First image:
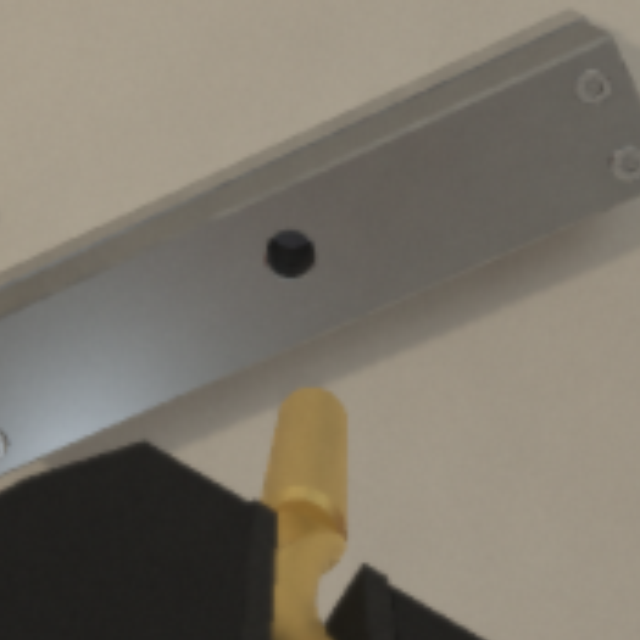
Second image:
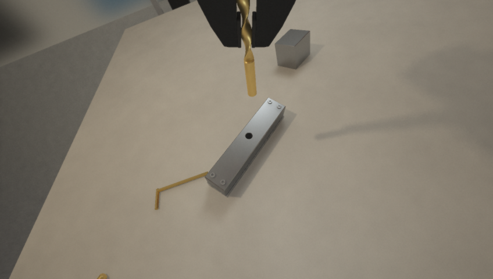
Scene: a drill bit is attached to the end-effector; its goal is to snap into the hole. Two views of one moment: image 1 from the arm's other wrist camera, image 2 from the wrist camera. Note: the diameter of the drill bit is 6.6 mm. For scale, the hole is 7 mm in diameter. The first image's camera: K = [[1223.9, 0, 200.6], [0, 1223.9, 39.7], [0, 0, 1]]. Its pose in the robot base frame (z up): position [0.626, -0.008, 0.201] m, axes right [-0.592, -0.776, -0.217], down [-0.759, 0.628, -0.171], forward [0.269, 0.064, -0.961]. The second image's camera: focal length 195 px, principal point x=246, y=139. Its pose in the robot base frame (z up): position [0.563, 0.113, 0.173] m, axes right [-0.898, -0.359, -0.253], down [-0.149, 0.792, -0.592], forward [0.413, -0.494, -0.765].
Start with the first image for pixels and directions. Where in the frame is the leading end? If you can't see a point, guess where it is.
x=312, y=420
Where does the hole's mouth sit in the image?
x=290, y=255
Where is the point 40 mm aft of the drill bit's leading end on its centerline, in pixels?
x=292, y=602
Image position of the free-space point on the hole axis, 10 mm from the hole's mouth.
x=289, y=276
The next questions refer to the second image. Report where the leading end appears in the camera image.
x=252, y=94
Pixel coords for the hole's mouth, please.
x=248, y=135
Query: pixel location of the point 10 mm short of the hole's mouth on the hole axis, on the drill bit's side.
x=249, y=130
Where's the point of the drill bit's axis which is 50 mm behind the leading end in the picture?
x=245, y=24
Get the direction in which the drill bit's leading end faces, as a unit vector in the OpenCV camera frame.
[0.10, 0.54, 0.83]
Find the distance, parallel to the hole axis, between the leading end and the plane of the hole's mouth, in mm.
59 mm
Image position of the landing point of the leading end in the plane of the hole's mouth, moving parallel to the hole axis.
x=250, y=133
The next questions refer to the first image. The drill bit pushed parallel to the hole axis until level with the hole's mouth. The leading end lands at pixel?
x=311, y=246
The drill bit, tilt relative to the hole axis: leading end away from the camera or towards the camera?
away
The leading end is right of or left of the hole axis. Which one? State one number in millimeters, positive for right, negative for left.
+3
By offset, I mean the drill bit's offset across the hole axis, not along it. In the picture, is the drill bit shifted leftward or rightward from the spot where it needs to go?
It's shifted rightward.
